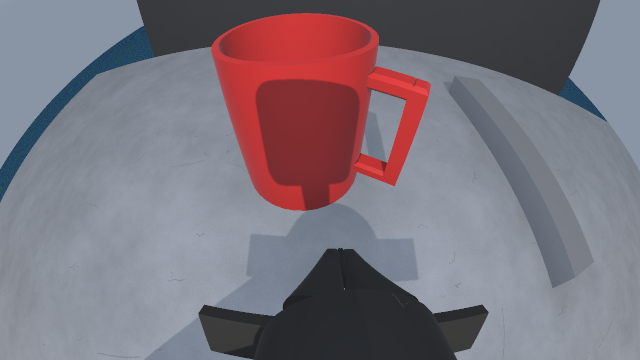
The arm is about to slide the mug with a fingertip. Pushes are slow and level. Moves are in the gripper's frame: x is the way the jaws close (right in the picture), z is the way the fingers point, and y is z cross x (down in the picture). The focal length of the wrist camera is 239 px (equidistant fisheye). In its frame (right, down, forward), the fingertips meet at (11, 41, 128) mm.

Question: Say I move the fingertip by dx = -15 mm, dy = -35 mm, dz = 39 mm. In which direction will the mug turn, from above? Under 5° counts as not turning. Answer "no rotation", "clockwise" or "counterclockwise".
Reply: no rotation

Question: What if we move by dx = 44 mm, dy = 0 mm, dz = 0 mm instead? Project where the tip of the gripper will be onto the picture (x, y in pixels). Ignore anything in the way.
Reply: (415, 252)
